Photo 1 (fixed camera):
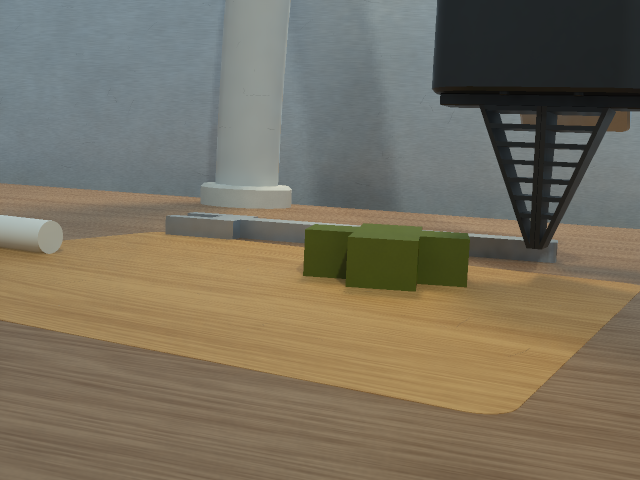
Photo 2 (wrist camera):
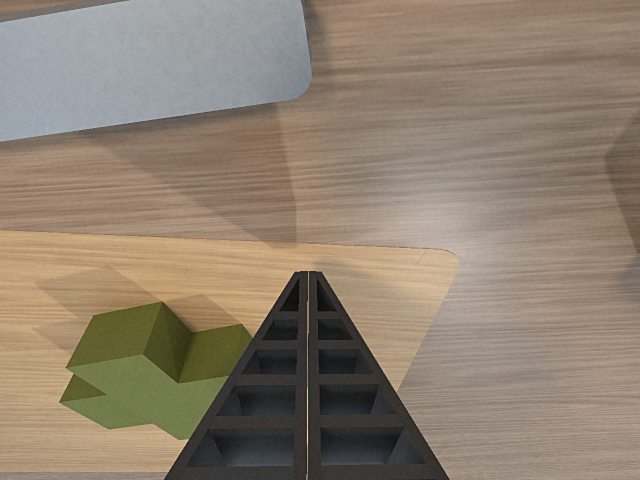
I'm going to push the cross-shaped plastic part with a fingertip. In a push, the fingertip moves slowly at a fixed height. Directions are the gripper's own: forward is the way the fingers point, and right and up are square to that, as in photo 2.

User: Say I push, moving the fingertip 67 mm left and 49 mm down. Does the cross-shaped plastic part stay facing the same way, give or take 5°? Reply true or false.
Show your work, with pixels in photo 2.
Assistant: The push goes from (308, 290) to (132, 371).
In photo 2, it goes mostly left.
The center of mass is at (171, 379). Projected to the push's height, it's at (169, 386).
The push's line passes above the center of mass.
Pushing left, above the center of mass, turns it counterclockwise.
Answer: false

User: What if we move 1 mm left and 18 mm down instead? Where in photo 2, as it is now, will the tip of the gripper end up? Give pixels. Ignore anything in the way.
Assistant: (304, 324)

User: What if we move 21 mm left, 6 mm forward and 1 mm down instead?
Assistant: (241, 277)

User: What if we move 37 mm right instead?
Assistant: (431, 291)

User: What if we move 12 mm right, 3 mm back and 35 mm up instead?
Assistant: (362, 200)

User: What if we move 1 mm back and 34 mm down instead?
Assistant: (307, 352)

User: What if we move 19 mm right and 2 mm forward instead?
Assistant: (370, 285)

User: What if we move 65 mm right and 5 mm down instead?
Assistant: (517, 299)
